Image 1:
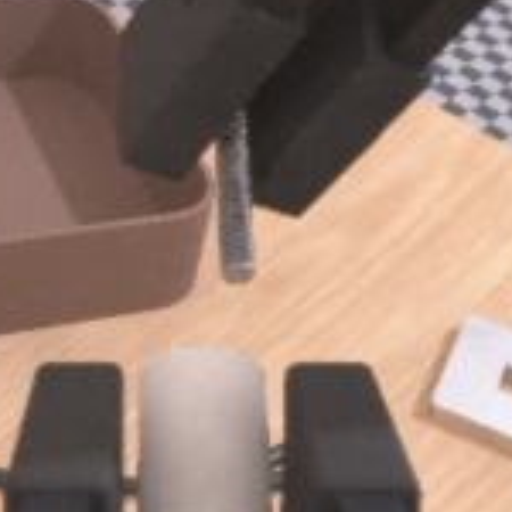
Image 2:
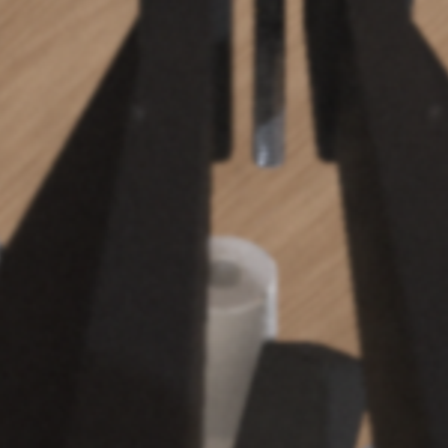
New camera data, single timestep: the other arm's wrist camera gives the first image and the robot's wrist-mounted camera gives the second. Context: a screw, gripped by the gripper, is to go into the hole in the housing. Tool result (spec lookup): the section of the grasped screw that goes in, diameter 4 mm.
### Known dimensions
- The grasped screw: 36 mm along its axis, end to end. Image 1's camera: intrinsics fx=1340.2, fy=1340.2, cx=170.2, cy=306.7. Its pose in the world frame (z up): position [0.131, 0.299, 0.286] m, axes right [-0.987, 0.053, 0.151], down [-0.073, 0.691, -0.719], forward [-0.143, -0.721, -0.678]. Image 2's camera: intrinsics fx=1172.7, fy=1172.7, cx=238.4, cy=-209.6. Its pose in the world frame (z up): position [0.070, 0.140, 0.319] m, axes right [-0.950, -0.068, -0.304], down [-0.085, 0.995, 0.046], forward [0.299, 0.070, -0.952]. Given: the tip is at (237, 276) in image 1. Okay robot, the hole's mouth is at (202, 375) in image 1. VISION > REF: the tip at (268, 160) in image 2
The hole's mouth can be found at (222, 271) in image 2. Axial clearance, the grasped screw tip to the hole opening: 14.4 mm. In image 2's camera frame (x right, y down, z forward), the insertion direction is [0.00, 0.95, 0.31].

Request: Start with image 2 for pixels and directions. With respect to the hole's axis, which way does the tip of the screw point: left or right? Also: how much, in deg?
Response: 0°
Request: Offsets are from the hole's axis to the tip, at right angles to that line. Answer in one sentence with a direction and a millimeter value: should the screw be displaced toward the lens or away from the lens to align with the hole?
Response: It should be displaced 1.5 mm toward the lens.
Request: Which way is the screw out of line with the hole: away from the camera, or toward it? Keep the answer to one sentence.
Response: It is out of line away from the camera.
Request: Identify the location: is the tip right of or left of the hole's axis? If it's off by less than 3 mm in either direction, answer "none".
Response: right
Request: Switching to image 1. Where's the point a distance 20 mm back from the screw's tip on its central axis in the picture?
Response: (231, 135)
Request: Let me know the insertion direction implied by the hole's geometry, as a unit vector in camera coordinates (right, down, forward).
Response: [0.00, 0.85, -0.53]
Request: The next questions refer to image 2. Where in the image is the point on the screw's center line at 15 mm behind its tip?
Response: (269, 43)
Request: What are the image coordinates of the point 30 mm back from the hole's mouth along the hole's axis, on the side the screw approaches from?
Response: (221, 47)
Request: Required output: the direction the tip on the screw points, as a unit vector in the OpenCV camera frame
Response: [0.00, 0.96, 0.29]
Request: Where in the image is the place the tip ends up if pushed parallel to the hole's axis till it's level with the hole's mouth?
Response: (267, 262)
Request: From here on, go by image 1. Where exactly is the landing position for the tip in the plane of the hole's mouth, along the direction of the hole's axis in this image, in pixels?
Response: (241, 392)
